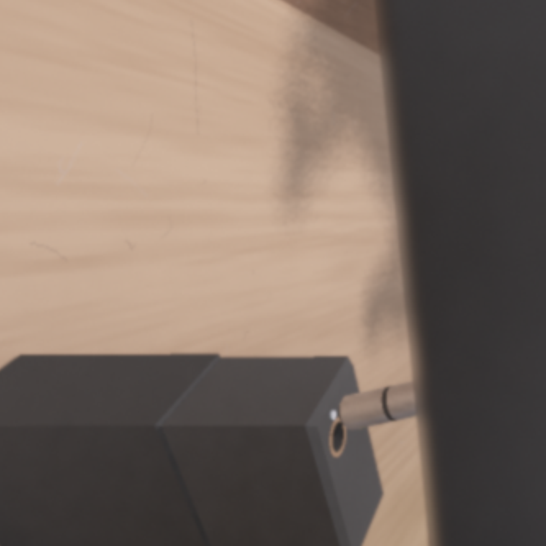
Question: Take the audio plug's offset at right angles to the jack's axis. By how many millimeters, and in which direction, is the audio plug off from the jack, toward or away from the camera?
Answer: 32.0 mm toward the camera
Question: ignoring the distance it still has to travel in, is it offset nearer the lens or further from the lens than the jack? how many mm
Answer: nearer the lens, 32.0 mm
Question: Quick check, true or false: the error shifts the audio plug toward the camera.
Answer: True
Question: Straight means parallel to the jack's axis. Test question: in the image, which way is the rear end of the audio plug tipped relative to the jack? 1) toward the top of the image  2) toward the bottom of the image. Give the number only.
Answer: 1
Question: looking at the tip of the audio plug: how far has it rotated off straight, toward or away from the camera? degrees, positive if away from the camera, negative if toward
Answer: +10.3°
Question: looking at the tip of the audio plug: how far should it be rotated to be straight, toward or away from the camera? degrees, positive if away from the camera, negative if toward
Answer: -10.3°
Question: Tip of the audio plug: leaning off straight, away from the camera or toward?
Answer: Away
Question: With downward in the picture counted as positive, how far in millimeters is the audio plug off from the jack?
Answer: -4.5 mm
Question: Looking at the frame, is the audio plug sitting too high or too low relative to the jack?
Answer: Too high
